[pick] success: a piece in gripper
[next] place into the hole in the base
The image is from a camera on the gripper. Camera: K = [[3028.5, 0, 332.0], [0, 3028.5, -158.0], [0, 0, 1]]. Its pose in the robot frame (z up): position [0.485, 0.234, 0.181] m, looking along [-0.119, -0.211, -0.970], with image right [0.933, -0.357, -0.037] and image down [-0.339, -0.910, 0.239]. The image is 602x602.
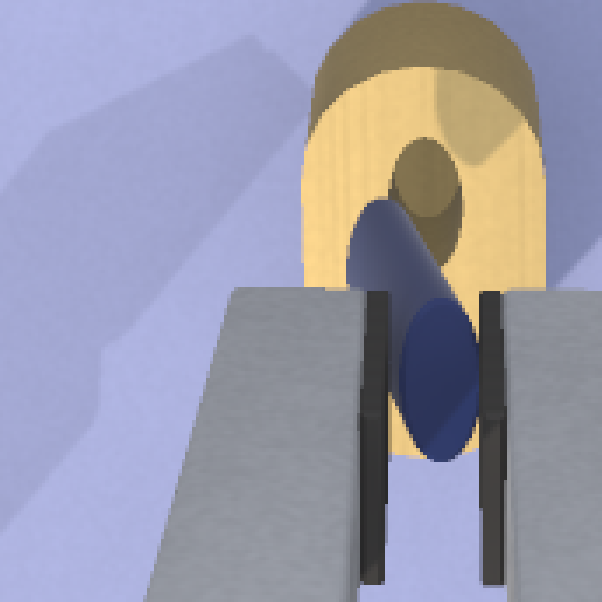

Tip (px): (383, 268)
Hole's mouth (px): (425, 205)
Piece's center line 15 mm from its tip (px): (415, 329)
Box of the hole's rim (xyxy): [388, 138, 463, 272]
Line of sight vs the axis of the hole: 20.7°
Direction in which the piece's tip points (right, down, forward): [-0.11, -0.11, 0.99]
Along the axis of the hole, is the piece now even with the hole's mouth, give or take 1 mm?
No
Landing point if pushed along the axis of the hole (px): (387, 197)
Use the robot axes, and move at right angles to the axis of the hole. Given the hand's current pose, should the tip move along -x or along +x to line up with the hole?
+x
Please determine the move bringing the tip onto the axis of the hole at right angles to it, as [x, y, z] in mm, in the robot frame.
[2.4, -1.5, 0.0]
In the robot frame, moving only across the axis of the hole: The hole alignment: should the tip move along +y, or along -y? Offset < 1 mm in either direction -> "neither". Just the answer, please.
-y
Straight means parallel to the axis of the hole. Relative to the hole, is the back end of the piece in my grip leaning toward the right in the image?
Yes
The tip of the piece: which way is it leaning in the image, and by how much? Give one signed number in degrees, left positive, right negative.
8.5°
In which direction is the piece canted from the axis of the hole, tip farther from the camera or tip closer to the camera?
Farther
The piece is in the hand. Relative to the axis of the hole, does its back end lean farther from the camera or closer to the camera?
Closer
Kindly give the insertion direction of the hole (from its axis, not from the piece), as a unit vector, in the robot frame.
[0.00, 0.00, -1.00]
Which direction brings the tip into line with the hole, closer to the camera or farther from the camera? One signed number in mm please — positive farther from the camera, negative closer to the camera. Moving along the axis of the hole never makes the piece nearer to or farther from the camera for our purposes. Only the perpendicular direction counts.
0
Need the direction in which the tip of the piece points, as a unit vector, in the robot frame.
[-0.19, -0.07, -0.98]
